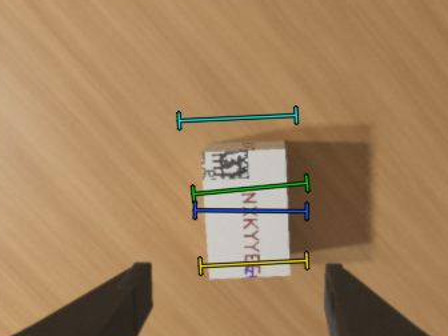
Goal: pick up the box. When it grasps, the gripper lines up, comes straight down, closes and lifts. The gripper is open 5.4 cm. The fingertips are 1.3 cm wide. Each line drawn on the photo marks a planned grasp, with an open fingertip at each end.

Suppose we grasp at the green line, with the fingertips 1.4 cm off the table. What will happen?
It's held firmly, and lifts cleanly.
